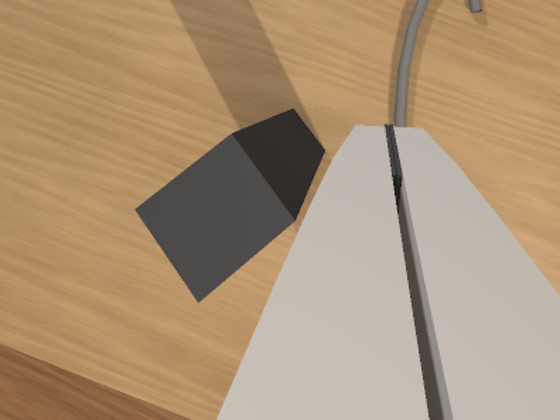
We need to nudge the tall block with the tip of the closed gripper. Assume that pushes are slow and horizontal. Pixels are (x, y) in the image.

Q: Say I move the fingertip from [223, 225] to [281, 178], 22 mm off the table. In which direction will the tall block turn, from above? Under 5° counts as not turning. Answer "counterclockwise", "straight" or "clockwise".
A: counterclockwise

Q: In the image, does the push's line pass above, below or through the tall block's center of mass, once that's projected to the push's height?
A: Below it

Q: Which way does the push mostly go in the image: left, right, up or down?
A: right
